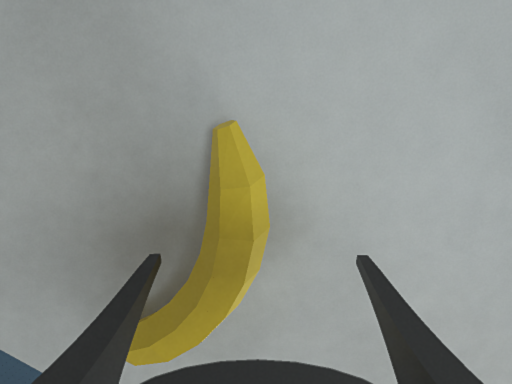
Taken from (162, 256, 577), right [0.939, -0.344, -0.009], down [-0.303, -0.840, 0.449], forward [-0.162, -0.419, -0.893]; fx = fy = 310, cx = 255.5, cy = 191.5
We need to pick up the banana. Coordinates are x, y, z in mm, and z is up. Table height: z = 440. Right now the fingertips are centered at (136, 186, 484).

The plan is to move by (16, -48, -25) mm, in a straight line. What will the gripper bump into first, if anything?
The banana
